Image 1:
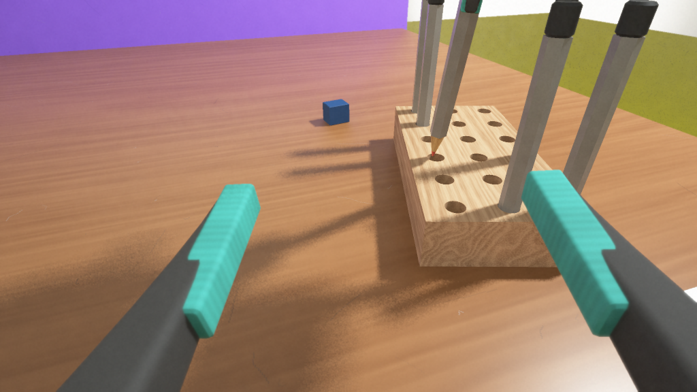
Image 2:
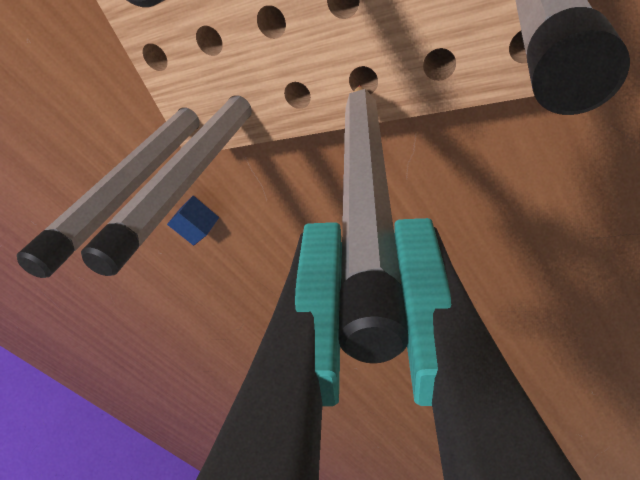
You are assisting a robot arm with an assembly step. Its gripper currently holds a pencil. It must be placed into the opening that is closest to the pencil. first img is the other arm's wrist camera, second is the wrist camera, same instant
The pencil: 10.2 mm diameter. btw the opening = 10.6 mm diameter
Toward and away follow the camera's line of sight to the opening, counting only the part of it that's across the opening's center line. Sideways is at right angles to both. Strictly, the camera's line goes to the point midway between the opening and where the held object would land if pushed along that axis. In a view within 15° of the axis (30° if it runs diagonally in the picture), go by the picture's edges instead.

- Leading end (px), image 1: x=432, y=155
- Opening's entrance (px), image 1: x=435, y=157
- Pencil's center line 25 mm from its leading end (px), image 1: x=440, y=122
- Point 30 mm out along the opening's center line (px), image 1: x=442, y=110
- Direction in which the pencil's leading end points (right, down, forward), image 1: [-0.02, 0.68, 0.74]
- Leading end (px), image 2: x=359, y=87
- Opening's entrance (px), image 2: x=363, y=81
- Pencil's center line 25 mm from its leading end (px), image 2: x=360, y=113
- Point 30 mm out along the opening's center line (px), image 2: x=343, y=120
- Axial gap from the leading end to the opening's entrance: 0.3 mm
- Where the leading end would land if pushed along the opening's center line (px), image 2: x=359, y=86
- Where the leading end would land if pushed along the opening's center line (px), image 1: x=432, y=156
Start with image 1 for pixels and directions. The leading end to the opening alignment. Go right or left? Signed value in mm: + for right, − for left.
2.0
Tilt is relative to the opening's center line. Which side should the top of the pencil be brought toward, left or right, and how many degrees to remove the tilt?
Left, 5°
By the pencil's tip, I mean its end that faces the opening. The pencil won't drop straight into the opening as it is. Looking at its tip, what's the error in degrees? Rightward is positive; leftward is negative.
-5°
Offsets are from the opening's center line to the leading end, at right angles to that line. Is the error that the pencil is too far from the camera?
Yes
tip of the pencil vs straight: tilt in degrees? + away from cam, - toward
+13°
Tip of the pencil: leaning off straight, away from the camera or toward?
Away
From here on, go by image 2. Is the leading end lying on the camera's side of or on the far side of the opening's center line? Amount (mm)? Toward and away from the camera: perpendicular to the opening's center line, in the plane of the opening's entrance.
2.5 mm to the far side
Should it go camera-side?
Yes.
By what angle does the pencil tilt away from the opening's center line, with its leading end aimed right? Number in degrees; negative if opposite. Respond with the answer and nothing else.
-9
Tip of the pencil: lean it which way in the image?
Right
